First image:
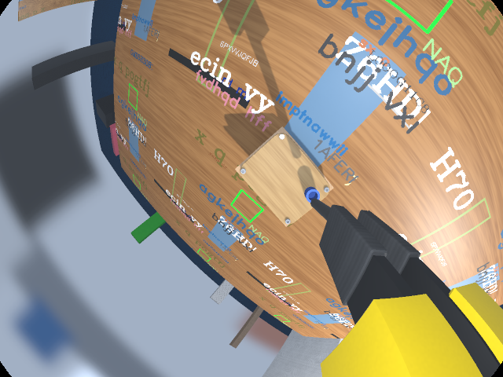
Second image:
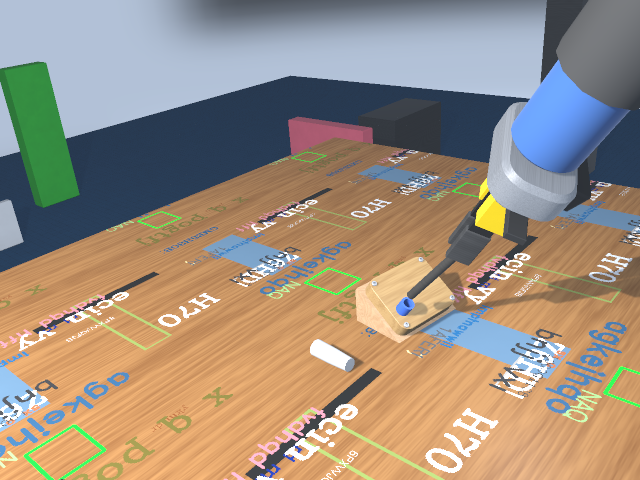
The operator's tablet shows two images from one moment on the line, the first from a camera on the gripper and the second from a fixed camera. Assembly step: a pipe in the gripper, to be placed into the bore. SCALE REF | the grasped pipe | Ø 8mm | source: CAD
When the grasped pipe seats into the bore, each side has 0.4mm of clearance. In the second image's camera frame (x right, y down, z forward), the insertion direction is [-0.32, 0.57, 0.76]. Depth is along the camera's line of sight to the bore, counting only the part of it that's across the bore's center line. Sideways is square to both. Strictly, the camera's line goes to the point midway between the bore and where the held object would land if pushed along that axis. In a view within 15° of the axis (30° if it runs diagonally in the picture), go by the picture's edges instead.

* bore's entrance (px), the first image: (313, 196)
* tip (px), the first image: (315, 203)
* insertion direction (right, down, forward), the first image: [0.14, -0.18, 0.97]
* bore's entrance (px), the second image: (408, 303)
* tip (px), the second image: (410, 295)
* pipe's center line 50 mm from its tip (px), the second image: (440, 268)
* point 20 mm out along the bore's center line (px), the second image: (417, 292)
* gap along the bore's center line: 12.2 mm
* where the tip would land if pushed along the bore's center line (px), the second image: (404, 302)
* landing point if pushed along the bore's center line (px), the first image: (312, 199)
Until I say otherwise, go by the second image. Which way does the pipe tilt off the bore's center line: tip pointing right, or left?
left
